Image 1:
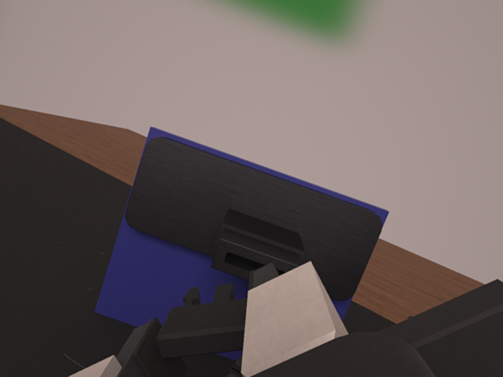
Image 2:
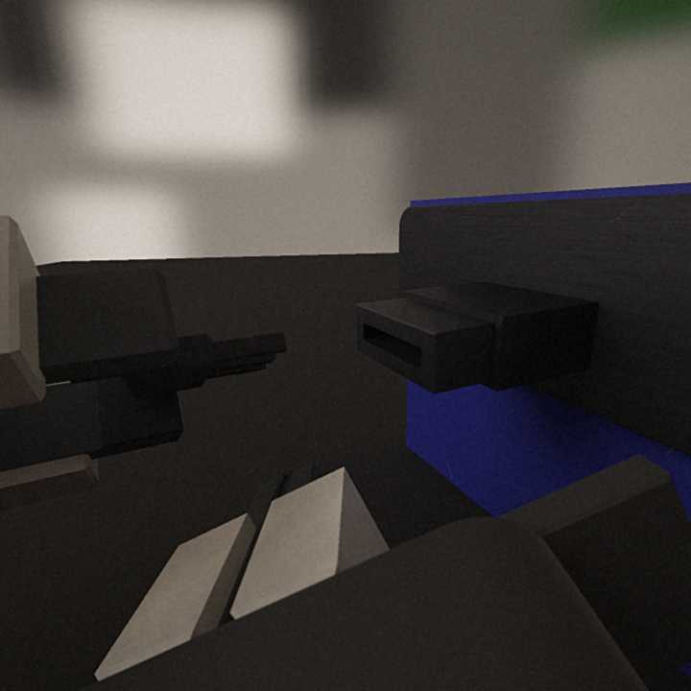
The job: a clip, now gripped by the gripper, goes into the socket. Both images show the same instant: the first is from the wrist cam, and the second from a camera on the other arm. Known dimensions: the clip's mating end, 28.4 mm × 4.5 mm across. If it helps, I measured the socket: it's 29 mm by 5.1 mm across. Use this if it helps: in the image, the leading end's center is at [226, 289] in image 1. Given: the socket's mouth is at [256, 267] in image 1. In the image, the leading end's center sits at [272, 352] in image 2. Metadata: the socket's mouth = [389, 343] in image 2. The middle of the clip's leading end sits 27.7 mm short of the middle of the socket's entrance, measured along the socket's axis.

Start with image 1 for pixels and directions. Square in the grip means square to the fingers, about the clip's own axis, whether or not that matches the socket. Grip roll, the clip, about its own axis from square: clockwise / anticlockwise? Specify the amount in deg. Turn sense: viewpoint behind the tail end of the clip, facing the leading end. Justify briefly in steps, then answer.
Across its leading end, its midline runs from [191, 293] to [261, 284]
Square in the fingers, that would run from [195, 303] to [257, 274]
So it's rolled about 19° clockwise
Answer: Clockwise, 19 degrees

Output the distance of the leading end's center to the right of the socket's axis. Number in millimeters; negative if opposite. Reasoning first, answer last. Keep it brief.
Leading end at [226, 289], socket at [256, 267]
Gap along the axis ≈ 27.7 mm
Pushed straight in, it lands at [232, 261]
Its miss has a component of 24.5 px to the left
Scale that way ≈ 2.3 px/mm
Offset = 24.5 / 2.3 = 10.7 mm
Answer: -10.7

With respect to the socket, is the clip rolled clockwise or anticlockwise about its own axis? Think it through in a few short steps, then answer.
Across its leading end, its midline runs from [191, 293] to [261, 284]
Matched to the socket, that would run from [192, 277] to [259, 300]
So it's rolled about 28° anticlockwise
Answer: Anticlockwise

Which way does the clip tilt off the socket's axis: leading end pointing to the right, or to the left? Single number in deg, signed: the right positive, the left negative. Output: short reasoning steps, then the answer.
Leading end at [226, 289]
30 mm back along its center line: [215, 335]
If it were straight, that would be at [215, 334]
The difference has a component of 0.8 px to the right
At about 3.55 px/mm, that's 0.8 / 3.55 = 0.2 mm
Its tail end leans asin(0.2 / 30) = 0° that way
Answer: 0

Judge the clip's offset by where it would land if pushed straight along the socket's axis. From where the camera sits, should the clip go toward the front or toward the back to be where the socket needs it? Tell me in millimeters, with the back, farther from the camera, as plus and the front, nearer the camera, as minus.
+1.1 mm

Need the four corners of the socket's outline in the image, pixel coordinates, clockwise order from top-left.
[227, 251], [290, 273], [286, 283], [223, 262]

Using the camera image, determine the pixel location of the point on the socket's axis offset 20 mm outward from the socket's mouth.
[255, 287]

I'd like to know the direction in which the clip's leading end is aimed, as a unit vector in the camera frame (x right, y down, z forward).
[0.03, -0.16, 0.99]

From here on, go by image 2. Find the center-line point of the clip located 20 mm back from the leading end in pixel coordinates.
[190, 365]

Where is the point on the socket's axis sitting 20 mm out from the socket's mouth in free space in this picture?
[316, 355]

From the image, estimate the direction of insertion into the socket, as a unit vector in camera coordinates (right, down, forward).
[0.91, -0.14, 0.40]

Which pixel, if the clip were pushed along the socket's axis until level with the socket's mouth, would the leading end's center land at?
[369, 337]
